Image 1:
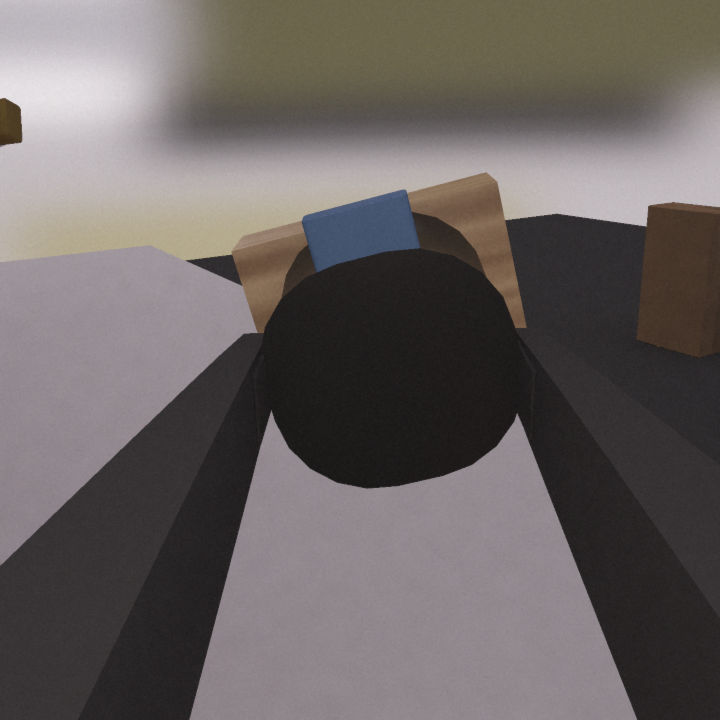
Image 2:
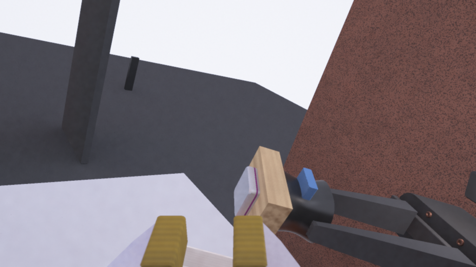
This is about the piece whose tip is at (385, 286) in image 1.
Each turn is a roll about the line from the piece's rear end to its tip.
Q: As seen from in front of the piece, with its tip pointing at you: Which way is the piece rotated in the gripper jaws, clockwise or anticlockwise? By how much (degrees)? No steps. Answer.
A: 13° clockwise

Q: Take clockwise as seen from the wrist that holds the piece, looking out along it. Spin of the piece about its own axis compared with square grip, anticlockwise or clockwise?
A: anticlockwise

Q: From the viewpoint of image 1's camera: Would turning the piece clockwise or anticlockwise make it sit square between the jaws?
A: clockwise

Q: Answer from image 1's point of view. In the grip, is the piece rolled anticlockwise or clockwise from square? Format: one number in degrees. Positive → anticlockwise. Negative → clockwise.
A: 13
